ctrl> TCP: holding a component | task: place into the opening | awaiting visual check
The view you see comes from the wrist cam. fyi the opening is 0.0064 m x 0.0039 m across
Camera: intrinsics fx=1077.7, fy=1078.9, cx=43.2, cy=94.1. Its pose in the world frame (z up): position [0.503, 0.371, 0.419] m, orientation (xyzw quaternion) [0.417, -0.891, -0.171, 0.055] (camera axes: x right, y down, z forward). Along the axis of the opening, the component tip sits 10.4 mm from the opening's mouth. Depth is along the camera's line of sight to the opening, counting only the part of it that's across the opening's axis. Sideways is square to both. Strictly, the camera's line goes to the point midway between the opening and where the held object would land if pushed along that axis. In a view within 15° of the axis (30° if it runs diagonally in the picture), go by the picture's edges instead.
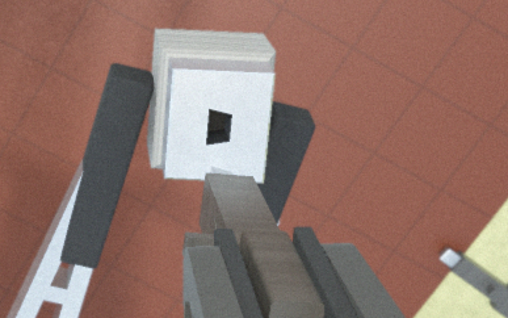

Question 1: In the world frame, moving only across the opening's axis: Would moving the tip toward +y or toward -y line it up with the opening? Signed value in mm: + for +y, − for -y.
-4.6
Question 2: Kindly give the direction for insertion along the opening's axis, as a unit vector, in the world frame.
[-0.04, 0.06, -1.00]
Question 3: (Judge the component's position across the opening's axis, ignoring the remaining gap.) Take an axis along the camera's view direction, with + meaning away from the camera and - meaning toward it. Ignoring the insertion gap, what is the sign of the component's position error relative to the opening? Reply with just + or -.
+
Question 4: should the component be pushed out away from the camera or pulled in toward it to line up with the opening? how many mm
pulled in toward the camera, 5.1 mm
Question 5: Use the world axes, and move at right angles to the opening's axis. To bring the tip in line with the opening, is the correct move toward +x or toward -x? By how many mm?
+x, 3.8 mm
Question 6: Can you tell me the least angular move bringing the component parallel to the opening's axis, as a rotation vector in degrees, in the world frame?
[-1, 1, 0]
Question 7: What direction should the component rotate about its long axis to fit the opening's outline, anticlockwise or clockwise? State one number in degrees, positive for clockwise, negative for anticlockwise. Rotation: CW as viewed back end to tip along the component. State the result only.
-2.3
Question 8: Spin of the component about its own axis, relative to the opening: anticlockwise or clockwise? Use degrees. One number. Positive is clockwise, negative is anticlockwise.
2.3
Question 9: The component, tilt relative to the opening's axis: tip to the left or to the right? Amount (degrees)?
Left, 1.2°
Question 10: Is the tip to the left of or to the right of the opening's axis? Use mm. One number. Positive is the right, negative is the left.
-3.1
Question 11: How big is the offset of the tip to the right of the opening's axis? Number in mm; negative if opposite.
-3.1
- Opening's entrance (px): (219, 127)
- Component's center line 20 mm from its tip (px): (240, 235)
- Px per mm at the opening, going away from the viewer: 5.7
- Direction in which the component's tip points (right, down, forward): [0.01, -0.28, 0.96]
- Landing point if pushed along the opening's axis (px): (211, 161)
